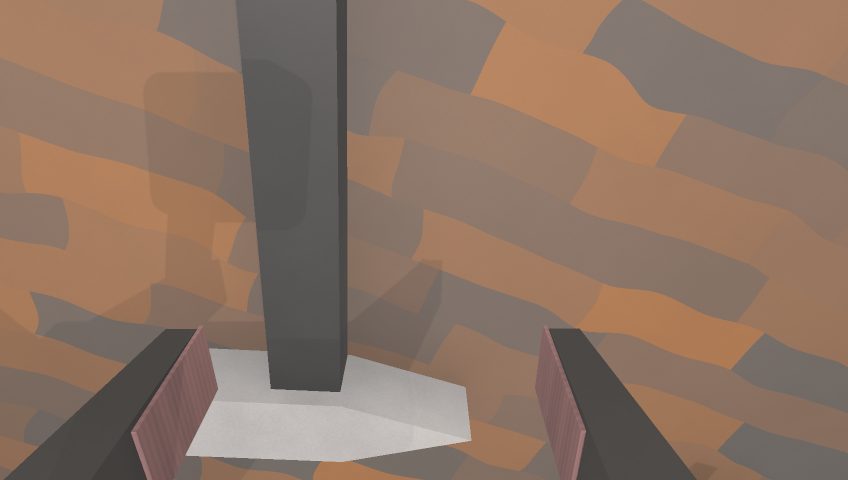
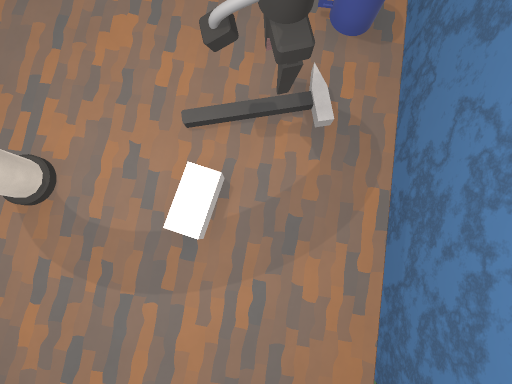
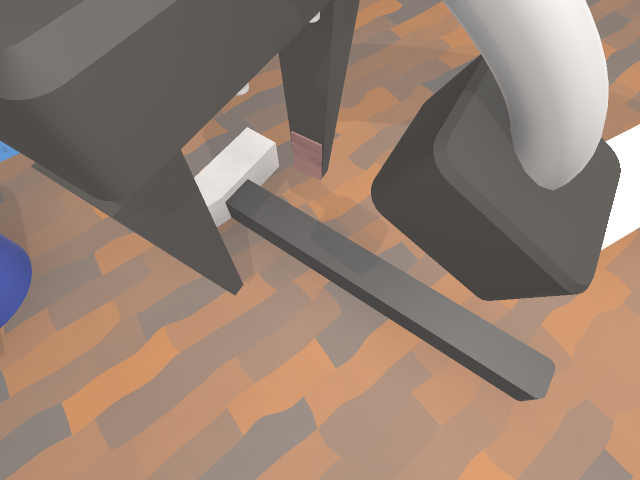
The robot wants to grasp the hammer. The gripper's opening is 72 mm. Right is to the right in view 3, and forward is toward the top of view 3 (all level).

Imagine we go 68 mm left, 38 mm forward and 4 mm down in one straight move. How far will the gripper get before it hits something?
All the way
